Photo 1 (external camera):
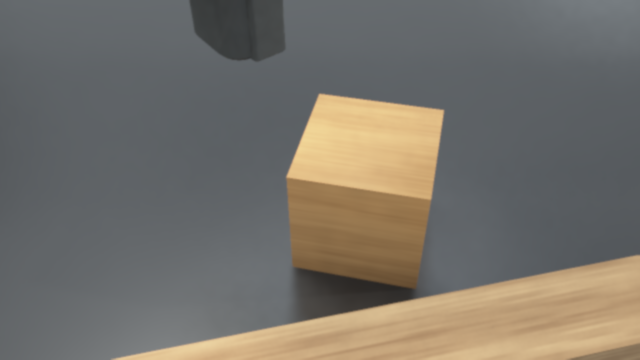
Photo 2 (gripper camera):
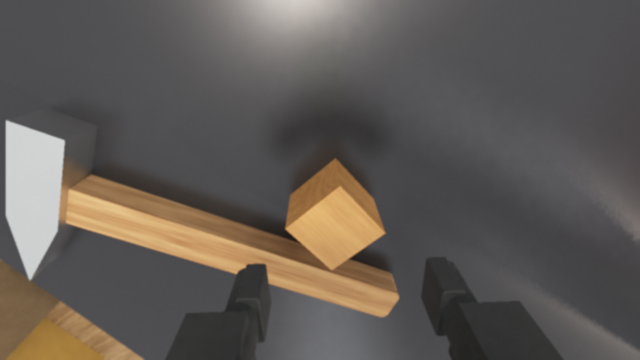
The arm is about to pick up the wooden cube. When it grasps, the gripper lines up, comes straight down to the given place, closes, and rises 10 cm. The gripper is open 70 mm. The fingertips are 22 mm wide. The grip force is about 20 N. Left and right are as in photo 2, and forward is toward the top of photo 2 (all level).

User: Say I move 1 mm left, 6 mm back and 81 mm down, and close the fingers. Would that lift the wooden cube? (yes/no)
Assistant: yes

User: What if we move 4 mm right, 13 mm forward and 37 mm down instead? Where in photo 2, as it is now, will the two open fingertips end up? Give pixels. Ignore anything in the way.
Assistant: [284, 216] and [413, 211]

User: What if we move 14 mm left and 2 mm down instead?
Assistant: [238, 282] and [390, 276]

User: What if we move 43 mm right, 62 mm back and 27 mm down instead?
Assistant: [351, 328] and [464, 324]
